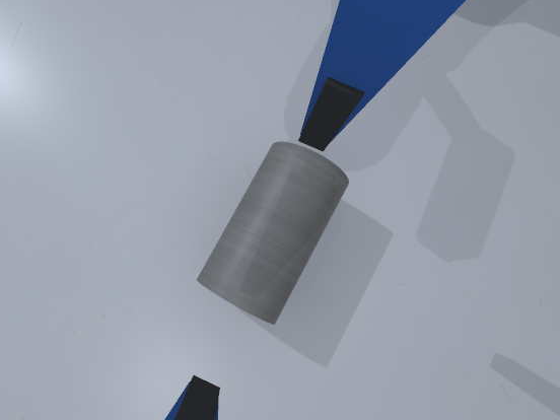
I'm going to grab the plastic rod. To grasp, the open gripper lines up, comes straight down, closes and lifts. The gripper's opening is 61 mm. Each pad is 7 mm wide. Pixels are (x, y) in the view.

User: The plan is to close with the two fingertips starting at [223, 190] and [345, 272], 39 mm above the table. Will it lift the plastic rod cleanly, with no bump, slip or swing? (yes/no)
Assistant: no
